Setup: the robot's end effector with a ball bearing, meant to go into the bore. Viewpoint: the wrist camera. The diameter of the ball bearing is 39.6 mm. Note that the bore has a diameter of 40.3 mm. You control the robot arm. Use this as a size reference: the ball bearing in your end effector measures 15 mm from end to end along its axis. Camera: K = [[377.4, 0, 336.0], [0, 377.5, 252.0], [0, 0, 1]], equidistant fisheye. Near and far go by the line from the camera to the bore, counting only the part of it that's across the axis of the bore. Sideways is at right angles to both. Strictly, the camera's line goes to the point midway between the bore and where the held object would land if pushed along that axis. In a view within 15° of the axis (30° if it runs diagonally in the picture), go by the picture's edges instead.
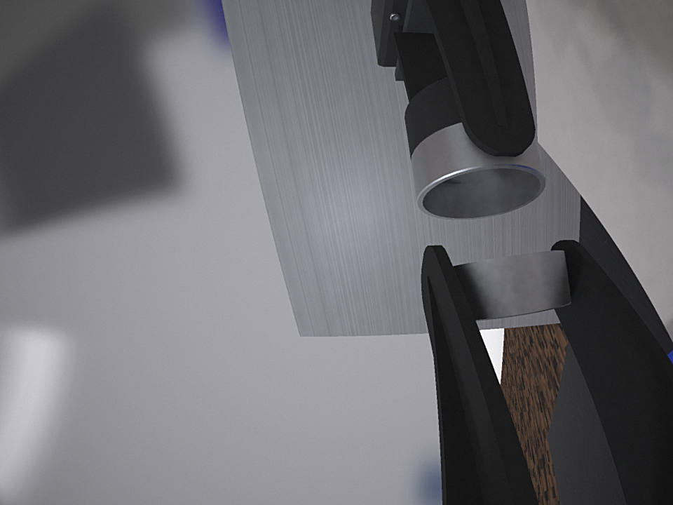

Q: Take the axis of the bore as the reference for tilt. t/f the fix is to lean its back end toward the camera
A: true

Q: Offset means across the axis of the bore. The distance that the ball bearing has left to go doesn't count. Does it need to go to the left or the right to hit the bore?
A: left

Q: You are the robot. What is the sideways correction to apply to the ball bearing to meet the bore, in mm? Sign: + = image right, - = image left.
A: -1.8 mm

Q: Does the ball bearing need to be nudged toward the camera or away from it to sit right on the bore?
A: Away from it

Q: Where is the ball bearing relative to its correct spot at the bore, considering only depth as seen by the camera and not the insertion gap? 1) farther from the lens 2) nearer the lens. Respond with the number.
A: 2
